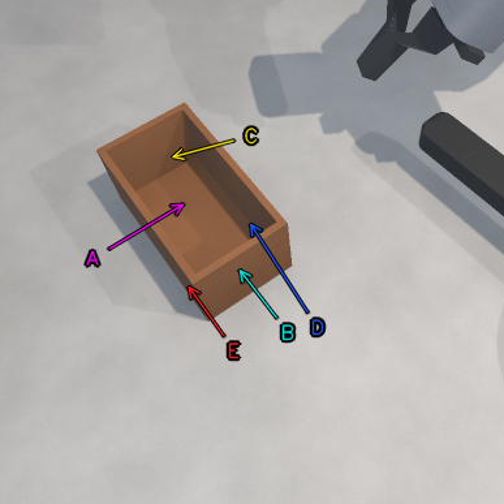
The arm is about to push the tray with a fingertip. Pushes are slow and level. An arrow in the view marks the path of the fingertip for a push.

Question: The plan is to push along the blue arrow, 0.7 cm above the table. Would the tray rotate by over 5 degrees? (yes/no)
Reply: yes
